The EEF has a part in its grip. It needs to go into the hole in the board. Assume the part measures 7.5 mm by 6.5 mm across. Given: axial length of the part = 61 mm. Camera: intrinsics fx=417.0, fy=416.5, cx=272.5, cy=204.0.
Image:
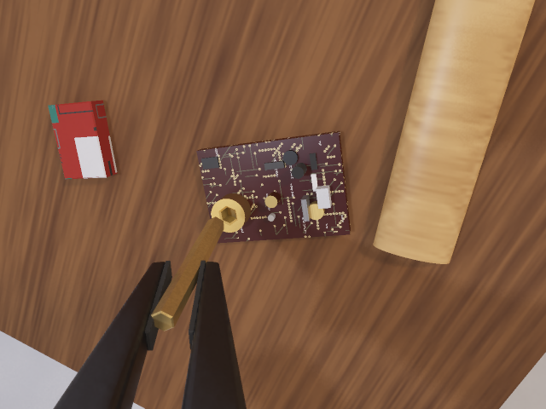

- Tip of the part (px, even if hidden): x=216, y=224
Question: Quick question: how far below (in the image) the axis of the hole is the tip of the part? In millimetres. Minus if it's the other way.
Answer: -4.2
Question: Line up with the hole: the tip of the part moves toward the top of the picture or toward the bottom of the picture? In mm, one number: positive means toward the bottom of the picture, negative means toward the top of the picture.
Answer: 4.2
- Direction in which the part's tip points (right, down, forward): [0.13, -0.42, 0.90]
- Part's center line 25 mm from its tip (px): x=199, y=255
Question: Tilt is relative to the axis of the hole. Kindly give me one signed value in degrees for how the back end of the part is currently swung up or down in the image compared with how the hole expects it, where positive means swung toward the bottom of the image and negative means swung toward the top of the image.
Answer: +8°
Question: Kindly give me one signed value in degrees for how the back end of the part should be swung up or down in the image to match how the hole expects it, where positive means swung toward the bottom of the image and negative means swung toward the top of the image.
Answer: -8°
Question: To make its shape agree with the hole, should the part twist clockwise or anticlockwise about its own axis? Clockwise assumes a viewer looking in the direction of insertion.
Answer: Anticlockwise
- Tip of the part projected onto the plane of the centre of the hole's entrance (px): x=233, y=207
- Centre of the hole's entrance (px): x=227, y=215
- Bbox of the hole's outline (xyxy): [220, 208, 235, 223]
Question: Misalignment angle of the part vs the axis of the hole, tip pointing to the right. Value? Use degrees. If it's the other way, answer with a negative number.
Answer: -6
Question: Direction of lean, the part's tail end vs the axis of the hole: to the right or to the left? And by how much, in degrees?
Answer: Right, 6 degrees
